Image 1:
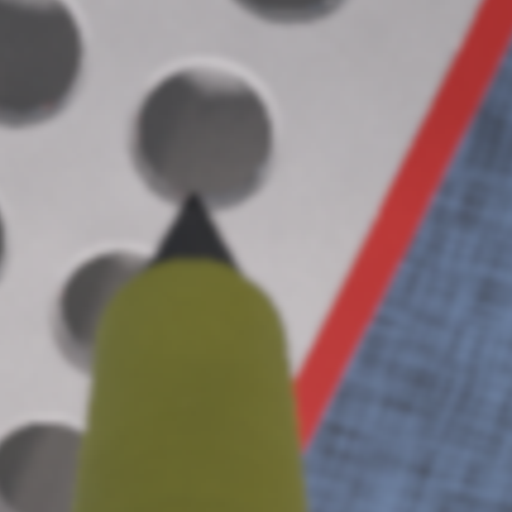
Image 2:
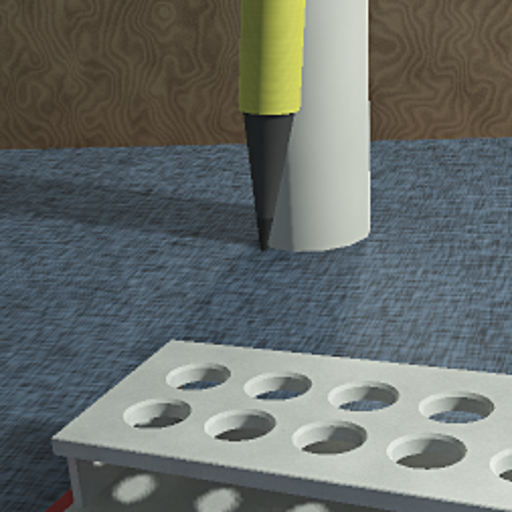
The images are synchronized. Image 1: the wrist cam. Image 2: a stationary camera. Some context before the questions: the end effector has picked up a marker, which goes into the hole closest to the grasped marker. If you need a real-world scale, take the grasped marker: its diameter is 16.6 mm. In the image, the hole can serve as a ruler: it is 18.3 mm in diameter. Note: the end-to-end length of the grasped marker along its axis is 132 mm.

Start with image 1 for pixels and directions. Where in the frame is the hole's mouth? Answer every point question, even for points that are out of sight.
x=204, y=136
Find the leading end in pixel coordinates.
x=193, y=199
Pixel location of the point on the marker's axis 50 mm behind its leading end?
x=191, y=403
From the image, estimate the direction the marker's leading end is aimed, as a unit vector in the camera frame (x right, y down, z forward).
[-0.05, -0.45, 0.89]
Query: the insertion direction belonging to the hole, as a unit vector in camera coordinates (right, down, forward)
[-0.02, -0.35, 0.94]
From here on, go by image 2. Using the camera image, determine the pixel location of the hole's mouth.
x=277, y=385
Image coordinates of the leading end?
x=263, y=250
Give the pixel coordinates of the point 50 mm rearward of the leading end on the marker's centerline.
x=270, y=68
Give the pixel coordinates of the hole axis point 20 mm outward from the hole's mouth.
x=274, y=324
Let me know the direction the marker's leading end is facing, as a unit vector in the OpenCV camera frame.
[0.01, 0.88, 0.47]
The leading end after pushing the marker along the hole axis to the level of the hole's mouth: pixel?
x=272, y=386
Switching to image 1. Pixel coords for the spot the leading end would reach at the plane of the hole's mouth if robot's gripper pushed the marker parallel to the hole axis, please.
x=203, y=124
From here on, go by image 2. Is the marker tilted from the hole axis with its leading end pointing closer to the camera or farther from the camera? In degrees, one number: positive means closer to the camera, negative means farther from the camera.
1
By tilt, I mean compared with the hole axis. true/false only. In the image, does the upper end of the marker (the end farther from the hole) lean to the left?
false
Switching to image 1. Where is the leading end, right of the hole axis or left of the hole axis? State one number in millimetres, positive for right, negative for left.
0.0
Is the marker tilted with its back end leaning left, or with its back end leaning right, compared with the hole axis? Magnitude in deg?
right, 1 degree
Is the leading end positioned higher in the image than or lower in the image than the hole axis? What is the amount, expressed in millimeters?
higher, 1.7 mm
